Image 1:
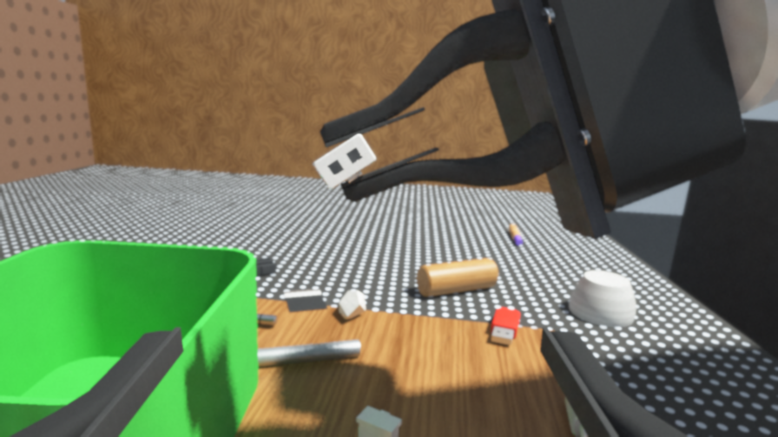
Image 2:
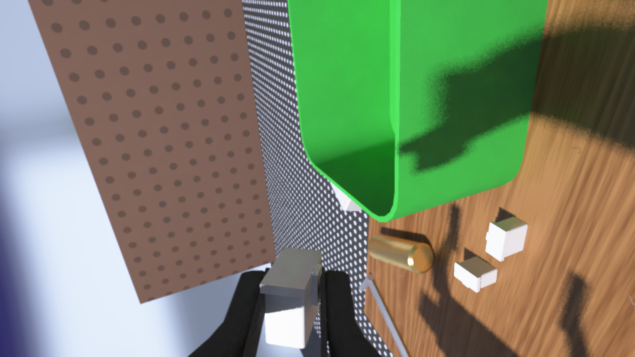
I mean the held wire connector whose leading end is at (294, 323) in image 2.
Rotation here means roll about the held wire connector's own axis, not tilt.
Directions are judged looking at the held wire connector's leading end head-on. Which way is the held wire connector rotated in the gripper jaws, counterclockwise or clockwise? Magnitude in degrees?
counterclockwise, 12 degrees
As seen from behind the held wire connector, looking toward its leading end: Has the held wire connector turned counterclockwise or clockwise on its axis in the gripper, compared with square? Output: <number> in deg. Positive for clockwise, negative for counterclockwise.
+12
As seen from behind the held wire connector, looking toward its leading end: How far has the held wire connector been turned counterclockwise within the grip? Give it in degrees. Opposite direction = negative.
-12
